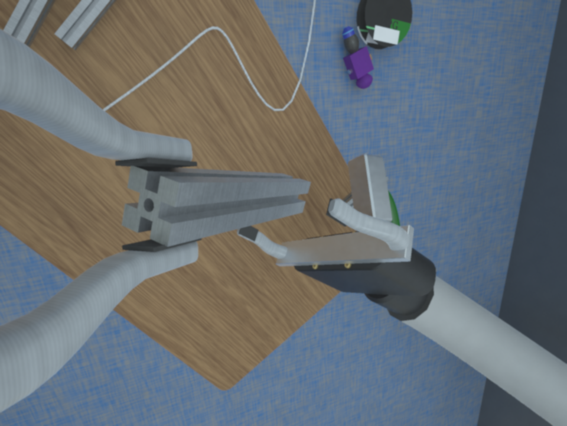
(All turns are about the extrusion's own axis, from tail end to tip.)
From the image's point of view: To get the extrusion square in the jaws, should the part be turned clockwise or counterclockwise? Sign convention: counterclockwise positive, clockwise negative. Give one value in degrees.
18
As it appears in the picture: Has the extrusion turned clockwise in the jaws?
Yes
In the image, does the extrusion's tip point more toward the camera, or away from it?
Away
